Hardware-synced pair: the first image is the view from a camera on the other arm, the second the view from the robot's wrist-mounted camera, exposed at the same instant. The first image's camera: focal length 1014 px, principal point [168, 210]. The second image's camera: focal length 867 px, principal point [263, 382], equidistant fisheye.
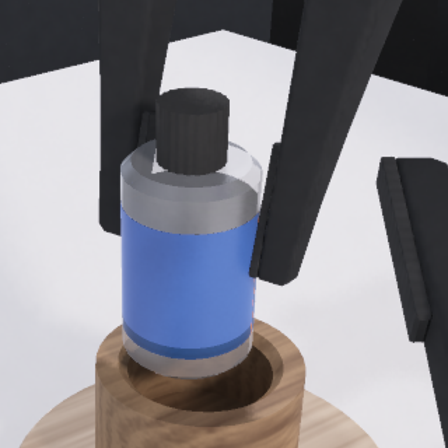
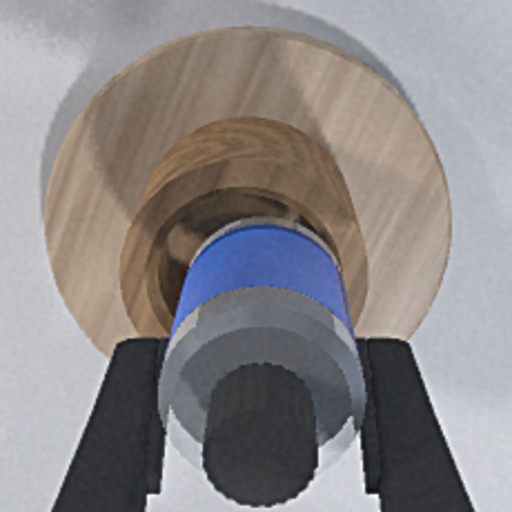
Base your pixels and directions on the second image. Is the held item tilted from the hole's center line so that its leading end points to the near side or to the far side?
far side

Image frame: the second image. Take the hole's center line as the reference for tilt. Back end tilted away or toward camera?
toward

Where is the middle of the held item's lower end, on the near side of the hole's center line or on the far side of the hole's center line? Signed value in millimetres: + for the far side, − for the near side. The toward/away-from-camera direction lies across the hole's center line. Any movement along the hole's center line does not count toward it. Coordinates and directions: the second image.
+0.4

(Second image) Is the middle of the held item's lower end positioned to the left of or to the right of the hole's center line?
right

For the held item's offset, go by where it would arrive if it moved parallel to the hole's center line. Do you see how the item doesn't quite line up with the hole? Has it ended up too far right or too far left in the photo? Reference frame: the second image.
It's ended up too far right.
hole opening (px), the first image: [200, 361]
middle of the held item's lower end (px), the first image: [187, 345]
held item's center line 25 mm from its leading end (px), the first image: [189, 242]
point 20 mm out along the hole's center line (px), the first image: [205, 277]
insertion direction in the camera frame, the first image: [-0.03, 0.90, 0.43]
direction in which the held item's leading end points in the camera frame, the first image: [-0.01, 0.88, 0.48]
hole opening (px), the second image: [243, 280]
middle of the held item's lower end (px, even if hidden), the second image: [264, 288]
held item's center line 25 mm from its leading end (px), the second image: [262, 350]
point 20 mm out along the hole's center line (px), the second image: [240, 332]
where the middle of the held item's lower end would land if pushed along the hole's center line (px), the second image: [264, 283]
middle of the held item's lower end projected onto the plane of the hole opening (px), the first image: [186, 354]
